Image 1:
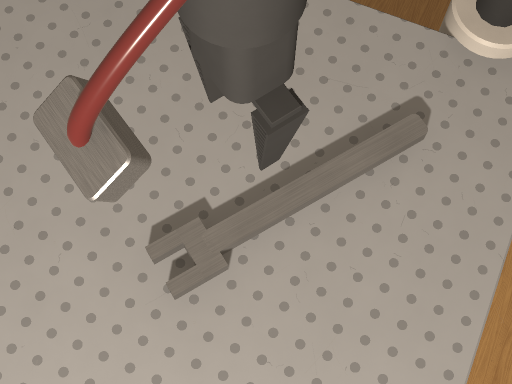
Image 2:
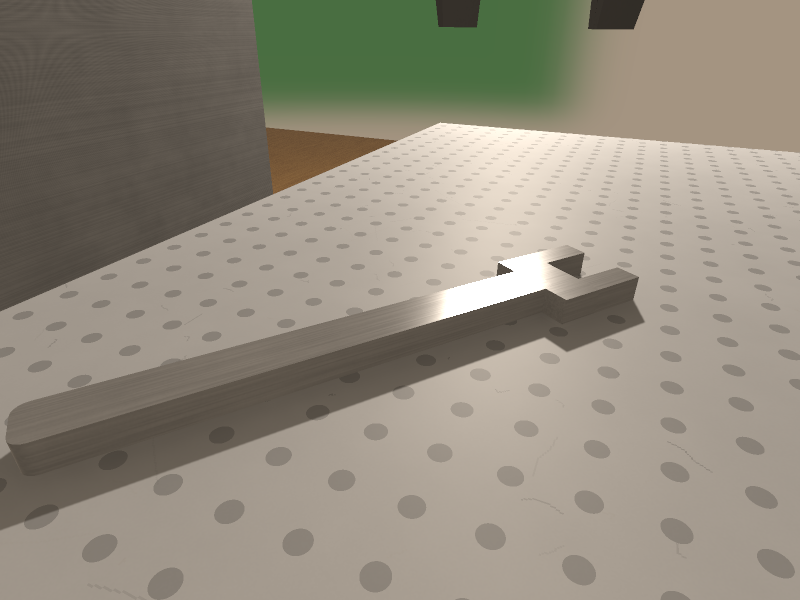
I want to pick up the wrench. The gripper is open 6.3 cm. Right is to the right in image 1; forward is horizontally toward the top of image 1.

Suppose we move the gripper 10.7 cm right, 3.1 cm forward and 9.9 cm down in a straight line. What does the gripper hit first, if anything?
Nothing
